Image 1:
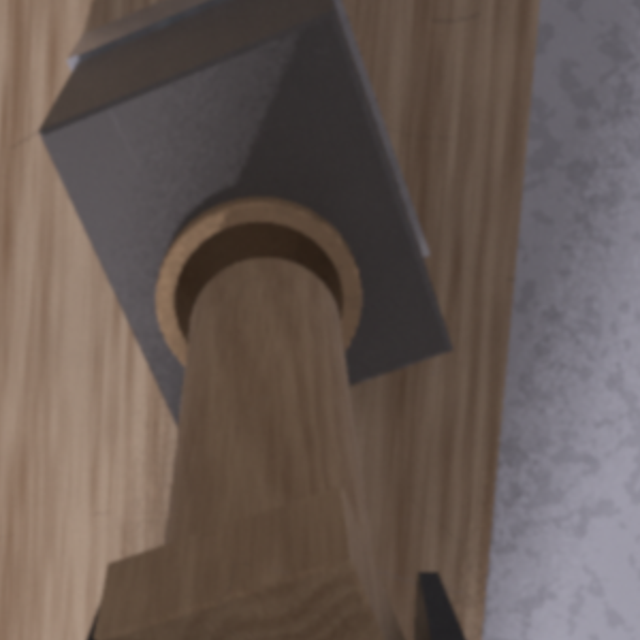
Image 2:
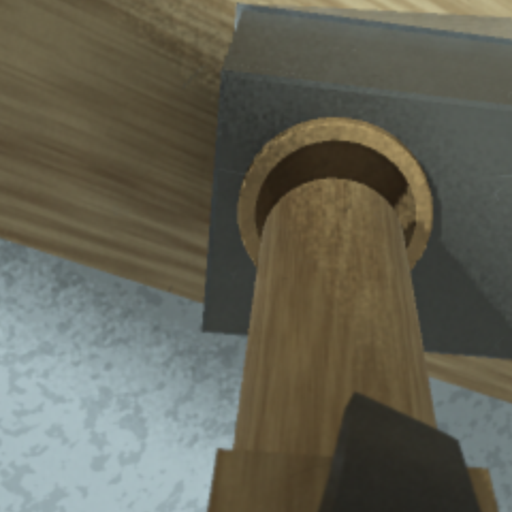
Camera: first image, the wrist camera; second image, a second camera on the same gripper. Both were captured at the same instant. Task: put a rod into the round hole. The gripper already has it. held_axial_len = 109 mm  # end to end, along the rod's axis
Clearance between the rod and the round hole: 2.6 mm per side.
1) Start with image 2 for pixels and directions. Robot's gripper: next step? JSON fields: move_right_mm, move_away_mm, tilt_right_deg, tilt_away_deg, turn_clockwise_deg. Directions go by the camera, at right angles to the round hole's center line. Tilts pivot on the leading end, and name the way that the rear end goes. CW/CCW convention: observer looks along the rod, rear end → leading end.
{"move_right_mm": 0.7, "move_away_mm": -1.0, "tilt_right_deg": 0, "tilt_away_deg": 0, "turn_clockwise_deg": 0}
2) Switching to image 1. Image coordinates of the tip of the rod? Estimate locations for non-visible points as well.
[265, 324]
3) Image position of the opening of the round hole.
[258, 303]
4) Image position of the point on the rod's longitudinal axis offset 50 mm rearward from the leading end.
[266, 452]
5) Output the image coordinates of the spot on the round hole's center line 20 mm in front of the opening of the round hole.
[258, 344]
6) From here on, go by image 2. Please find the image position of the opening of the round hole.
[336, 216]
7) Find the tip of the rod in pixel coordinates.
[333, 241]
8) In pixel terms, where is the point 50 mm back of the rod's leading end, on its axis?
[335, 371]
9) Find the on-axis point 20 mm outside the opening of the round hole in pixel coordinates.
[337, 257]
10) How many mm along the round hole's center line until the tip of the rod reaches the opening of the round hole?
10.2 mm
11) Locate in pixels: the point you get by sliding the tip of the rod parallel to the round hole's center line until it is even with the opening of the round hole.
[332, 221]
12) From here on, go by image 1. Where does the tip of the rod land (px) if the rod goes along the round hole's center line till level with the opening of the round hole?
[264, 303]
